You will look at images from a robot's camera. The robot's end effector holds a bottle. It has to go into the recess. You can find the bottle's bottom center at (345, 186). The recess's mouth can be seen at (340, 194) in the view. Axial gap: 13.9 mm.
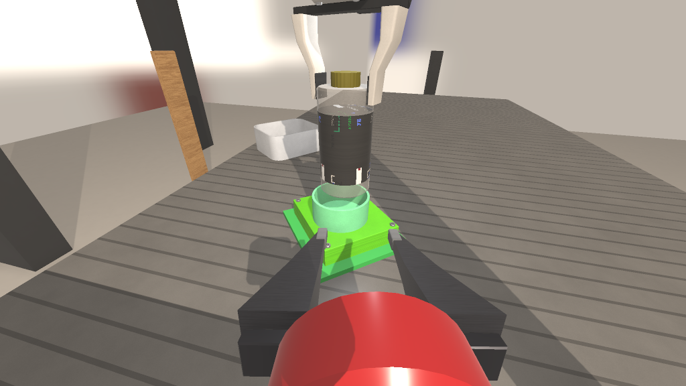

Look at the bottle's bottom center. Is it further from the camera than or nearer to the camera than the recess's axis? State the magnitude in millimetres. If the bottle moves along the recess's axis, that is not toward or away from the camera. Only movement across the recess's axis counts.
Unclear from this view: probably between 10.0 mm nearer and 0.0 mm. A closer look or another angle would help.
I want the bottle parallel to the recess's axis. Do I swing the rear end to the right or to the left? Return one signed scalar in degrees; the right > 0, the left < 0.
1.3
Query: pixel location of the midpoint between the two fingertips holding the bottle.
(345, 100)
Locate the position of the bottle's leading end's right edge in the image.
(367, 186)
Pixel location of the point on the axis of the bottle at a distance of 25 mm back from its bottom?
(345, 166)
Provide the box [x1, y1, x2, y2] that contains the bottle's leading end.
[322, 177, 366, 198]
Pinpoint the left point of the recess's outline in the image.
(314, 193)
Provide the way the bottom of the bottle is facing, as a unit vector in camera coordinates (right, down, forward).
[0.00, 0.87, 0.50]
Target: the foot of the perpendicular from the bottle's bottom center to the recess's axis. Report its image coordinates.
(341, 184)
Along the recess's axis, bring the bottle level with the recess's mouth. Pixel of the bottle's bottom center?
(344, 197)
